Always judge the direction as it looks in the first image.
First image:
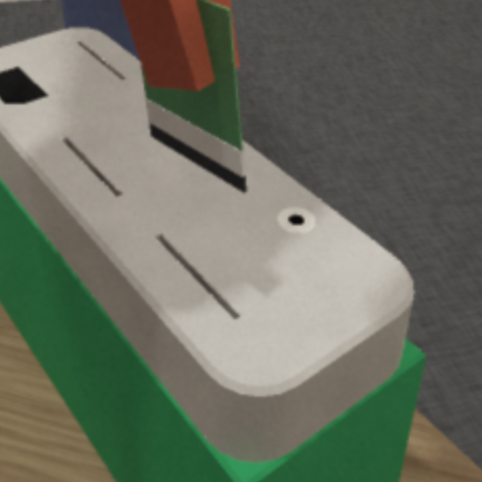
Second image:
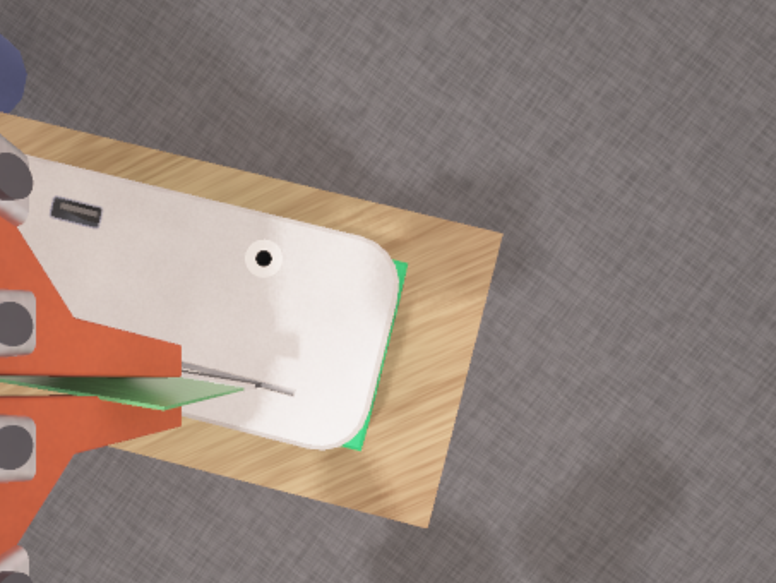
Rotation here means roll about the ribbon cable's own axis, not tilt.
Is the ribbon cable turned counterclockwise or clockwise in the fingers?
Clockwise
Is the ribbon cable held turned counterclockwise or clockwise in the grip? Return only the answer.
Clockwise
